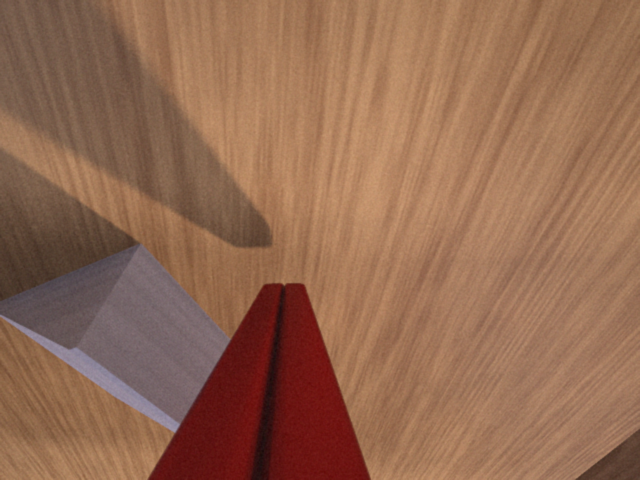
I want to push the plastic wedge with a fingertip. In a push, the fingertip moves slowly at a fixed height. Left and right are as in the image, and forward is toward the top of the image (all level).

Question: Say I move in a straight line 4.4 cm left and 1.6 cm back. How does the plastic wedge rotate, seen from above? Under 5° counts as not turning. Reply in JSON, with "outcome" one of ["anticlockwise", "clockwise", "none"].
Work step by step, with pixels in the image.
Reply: The push goes from (285, 289) to (137, 330).
In the image, it goes mostly left.
The center of mass is at (132, 353). Projected to the push's height, it's at (135, 345).
The push's line passes above the center of mass.
Pushing left, above the center of mass, turns it counterclockwise.
Answer: {"outcome": "anticlockwise"}
